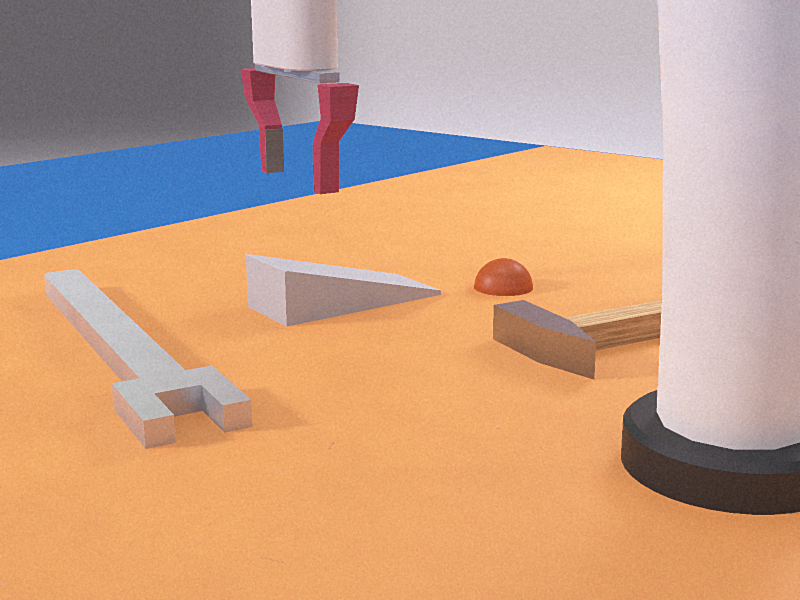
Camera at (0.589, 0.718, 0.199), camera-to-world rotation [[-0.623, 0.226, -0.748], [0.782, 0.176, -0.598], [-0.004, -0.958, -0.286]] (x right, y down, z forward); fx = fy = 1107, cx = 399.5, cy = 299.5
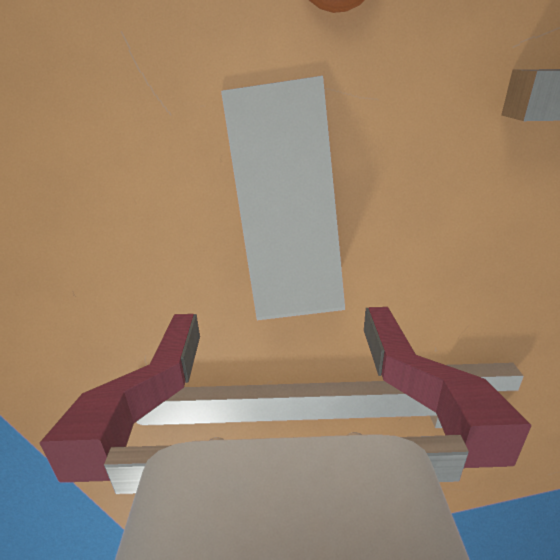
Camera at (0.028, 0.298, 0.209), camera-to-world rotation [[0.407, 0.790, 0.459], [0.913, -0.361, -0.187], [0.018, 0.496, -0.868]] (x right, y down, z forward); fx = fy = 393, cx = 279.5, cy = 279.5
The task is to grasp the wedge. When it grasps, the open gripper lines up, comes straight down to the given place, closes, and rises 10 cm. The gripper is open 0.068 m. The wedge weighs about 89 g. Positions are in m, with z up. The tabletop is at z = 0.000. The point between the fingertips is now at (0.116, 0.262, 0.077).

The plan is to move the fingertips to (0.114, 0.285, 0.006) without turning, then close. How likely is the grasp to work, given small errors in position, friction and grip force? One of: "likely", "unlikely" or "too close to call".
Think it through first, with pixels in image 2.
Open fingertips: (253, 231) and (375, 227)
Their height above the table: 0.006 m
Way in: a finger hits the wedge at (252, 254).
Answer: unlikely
